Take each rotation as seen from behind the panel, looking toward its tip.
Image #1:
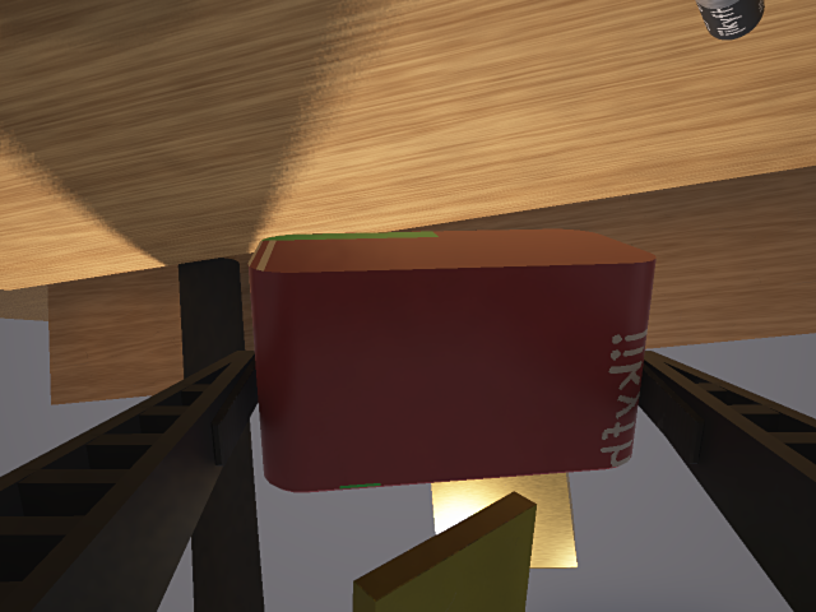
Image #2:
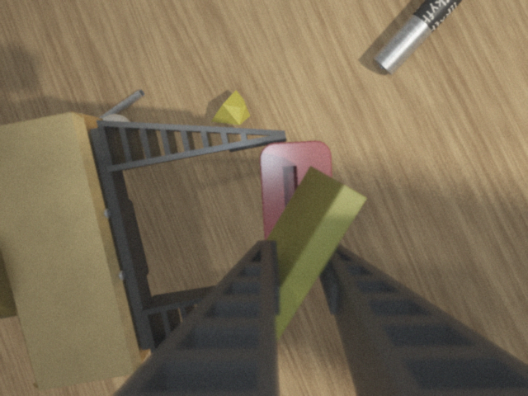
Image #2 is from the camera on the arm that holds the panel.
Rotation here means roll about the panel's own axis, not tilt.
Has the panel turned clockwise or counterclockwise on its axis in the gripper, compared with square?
Clockwise
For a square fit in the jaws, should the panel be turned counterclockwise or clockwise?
Counterclockwise
